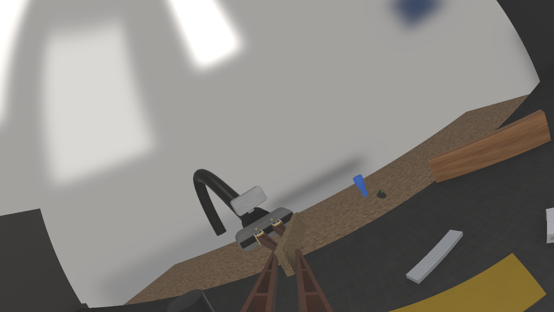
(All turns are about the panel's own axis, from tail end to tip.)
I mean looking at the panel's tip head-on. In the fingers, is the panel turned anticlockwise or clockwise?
clockwise

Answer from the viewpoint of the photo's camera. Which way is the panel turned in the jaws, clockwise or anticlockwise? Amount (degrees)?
25.9° anticlockwise

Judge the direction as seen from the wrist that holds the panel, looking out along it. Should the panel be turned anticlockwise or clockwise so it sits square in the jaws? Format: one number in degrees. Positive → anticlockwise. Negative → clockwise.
-25.9
